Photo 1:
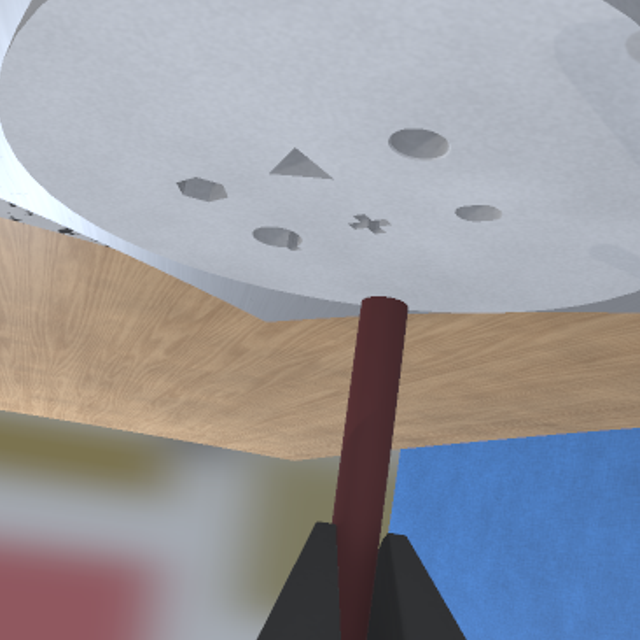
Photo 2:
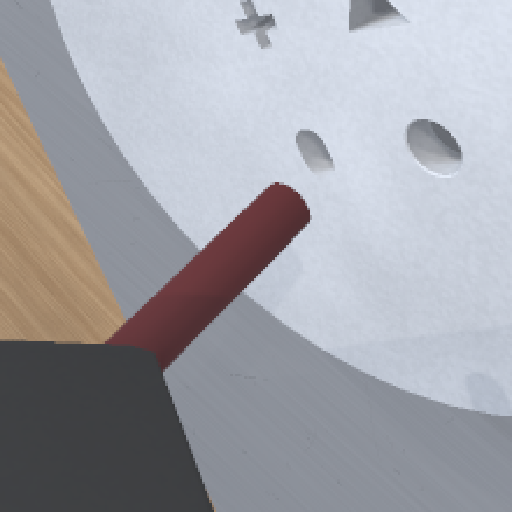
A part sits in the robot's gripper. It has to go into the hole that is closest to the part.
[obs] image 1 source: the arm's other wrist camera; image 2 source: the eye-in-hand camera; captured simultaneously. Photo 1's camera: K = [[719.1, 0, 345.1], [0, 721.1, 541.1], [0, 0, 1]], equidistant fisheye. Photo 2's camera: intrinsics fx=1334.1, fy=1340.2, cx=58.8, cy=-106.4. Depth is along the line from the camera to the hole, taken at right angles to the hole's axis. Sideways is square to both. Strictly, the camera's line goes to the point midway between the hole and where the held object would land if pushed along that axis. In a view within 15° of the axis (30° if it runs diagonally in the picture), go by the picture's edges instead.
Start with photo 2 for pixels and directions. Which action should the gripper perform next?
Swing the part's rear end 2 degrees toward the top of the picture, pivoting on its tip. Shift the part 5.6 mm toward the bottom of the picture and 1.7 mm nearer to the camera. Then guide it straight in.
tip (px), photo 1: [384, 305]
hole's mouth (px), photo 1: [419, 145]
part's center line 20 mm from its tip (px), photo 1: [362, 477]
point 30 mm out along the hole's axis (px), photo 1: [384, 393]
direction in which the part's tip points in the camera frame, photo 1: [0.13, -0.99, 0.04]
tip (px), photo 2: [287, 205]
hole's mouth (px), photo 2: [433, 148]
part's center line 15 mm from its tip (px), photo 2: [198, 293]
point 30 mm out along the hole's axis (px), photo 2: [263, 307]
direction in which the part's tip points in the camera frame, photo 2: [0.67, -0.42, 0.61]
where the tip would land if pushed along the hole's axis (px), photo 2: [388, 116]
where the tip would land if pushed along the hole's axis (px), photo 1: [404, 167]
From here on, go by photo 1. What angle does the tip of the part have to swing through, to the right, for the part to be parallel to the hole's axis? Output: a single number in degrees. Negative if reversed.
1
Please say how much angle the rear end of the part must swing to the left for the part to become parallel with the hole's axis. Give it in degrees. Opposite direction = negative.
1
